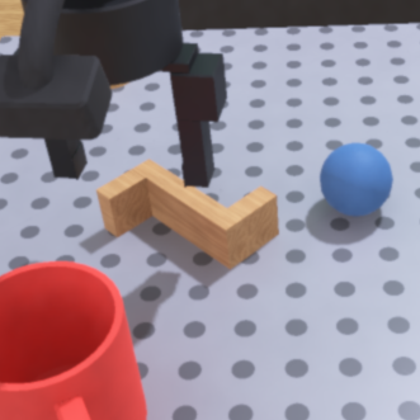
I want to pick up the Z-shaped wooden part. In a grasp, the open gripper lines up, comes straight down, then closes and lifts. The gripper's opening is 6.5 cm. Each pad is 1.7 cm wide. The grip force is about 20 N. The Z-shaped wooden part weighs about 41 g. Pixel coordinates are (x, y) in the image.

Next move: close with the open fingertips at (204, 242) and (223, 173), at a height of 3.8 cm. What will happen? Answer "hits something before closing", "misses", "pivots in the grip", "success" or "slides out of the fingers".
misses
